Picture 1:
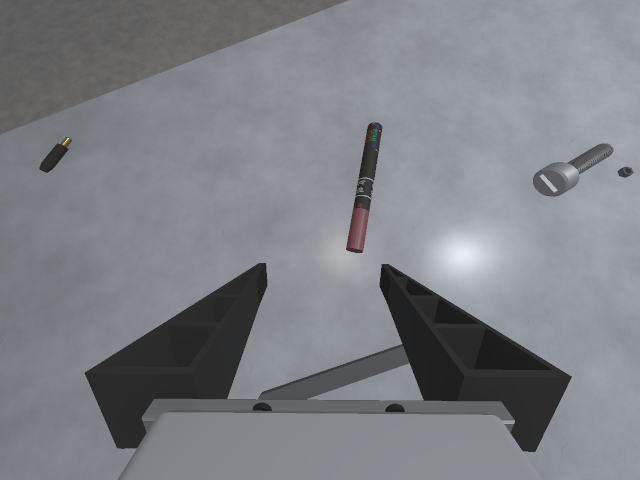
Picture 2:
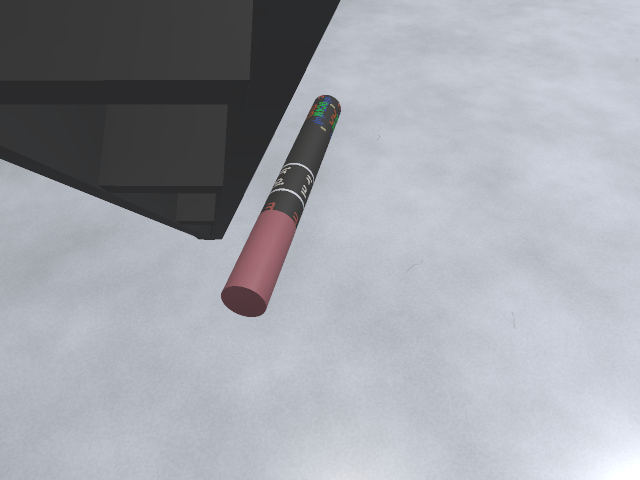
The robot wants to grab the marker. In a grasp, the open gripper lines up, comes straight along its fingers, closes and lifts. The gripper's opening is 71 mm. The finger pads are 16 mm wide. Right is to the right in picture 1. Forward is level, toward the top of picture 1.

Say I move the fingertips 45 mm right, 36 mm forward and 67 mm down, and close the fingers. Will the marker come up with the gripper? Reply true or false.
true
